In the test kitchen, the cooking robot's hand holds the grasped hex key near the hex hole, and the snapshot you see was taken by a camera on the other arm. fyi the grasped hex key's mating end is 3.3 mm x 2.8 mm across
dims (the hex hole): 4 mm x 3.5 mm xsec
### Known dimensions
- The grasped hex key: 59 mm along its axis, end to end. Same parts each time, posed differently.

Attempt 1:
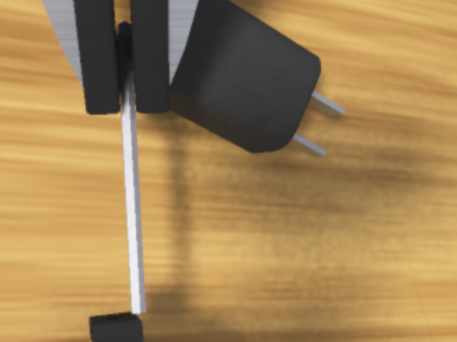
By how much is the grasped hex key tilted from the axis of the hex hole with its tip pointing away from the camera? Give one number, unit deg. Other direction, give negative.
-2

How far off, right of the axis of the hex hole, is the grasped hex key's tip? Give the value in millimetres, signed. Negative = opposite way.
4.9
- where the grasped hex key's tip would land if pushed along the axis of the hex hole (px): (138, 313)

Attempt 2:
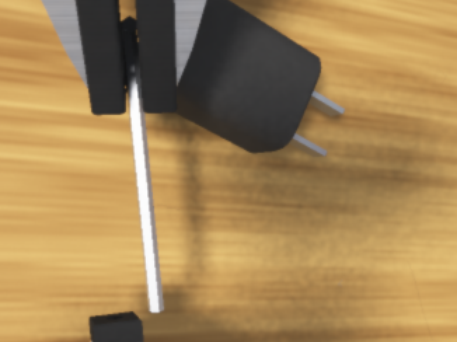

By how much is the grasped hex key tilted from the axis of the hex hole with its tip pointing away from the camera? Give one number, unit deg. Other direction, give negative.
2

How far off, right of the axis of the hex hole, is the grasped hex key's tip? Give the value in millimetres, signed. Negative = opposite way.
8.6
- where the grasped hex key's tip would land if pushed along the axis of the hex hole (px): (156, 312)

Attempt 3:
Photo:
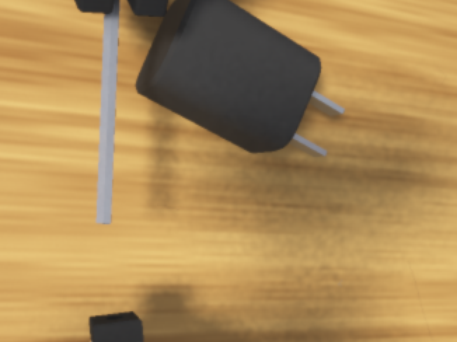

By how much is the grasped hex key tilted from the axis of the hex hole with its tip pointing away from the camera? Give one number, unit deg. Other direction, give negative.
-1

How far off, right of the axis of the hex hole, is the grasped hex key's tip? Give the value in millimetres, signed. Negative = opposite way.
-0.6
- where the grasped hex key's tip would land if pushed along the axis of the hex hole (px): (111, 319)

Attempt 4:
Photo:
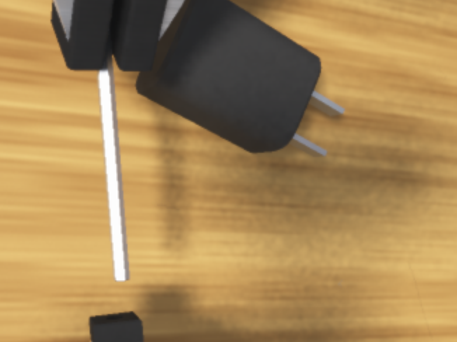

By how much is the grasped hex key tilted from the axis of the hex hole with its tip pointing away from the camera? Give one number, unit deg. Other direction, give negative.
2

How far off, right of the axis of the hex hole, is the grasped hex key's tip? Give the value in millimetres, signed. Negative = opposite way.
2.0
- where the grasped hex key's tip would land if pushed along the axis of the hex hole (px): (125, 319)

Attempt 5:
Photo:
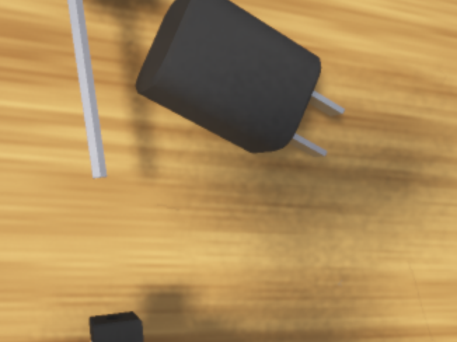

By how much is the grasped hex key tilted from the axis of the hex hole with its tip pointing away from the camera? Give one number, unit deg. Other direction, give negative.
0

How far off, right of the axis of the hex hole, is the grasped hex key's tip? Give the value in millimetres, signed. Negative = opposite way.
-0.6
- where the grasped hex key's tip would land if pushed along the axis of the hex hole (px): (111, 314)

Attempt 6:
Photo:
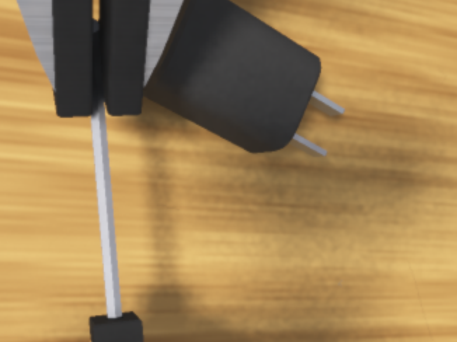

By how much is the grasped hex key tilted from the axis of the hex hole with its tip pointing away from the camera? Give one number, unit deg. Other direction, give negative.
0

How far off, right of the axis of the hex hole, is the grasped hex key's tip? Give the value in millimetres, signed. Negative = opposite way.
0.0
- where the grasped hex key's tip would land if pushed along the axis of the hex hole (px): (114, 317)

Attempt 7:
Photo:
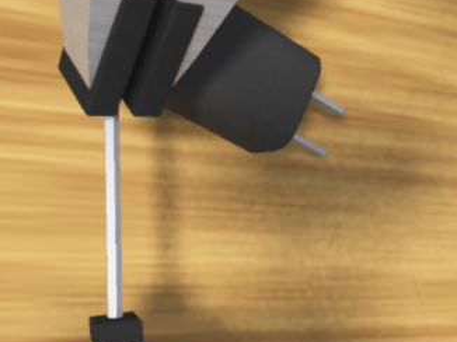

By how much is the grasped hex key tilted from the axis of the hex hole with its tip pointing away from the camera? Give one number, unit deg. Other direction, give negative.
-3

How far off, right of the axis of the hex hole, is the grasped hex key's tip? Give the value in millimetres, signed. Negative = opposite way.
0.1
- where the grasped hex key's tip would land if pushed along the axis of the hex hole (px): (115, 318)

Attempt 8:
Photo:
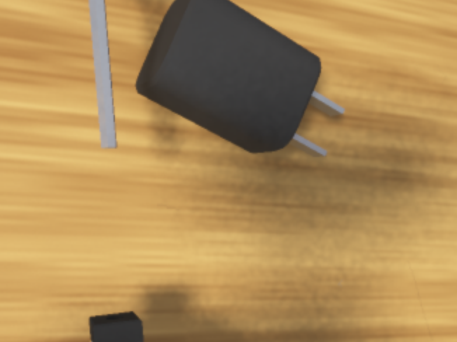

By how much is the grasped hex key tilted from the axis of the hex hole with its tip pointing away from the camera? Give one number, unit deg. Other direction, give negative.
0

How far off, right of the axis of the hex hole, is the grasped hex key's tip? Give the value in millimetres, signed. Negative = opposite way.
1.7
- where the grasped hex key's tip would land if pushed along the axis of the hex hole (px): (123, 320)
